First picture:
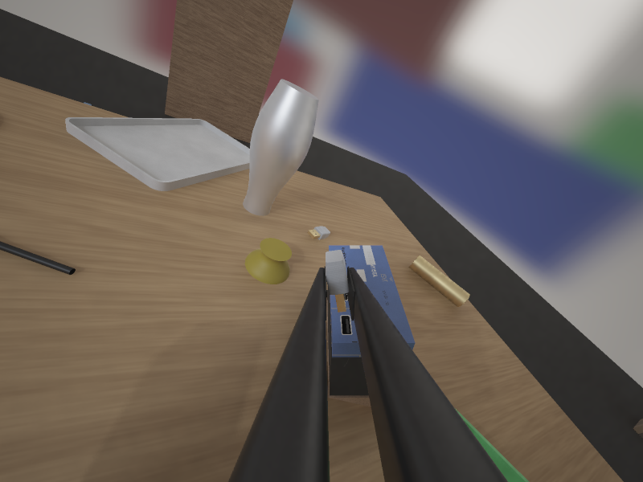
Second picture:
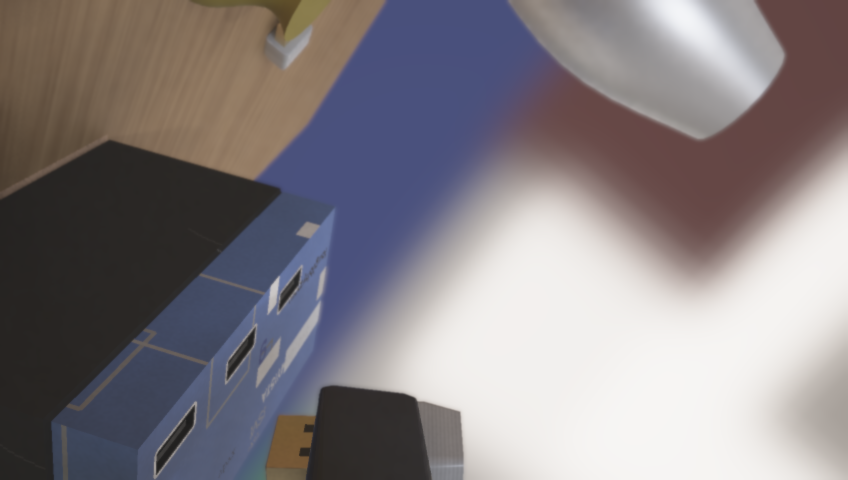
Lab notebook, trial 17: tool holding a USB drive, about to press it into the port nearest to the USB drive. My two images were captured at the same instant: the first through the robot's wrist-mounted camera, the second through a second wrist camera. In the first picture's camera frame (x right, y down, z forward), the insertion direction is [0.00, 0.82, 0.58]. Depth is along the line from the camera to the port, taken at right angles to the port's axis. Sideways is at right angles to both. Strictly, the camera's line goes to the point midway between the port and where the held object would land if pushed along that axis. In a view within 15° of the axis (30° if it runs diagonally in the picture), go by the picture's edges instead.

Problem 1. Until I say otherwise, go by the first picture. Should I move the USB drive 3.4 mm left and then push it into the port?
Not yet. That move goes the wrong way. Tilt the USB drive's tail end 11° right and 12° to the near side, pivoting on its tip. Move the USB drive 3.4 mm right. Then slide it straight in.
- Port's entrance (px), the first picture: [346, 324]
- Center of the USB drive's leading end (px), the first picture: [341, 305]
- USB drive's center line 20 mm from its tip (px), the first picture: [336, 273]
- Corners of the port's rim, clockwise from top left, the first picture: [341, 315], [349, 315], [351, 334], [342, 334]
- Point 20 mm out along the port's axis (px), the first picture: [348, 301]
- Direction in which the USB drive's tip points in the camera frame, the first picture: [0.16, 0.91, 0.37]
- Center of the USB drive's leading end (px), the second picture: [272, 449]
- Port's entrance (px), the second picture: [175, 438]
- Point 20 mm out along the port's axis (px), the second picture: [291, 476]
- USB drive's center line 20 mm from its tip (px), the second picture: [398, 452]
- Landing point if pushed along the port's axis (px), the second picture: [179, 420]
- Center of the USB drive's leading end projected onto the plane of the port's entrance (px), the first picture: [340, 323]

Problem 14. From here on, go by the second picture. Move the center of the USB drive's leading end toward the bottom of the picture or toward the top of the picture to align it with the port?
Down

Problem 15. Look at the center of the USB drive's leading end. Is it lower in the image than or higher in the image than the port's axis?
Higher
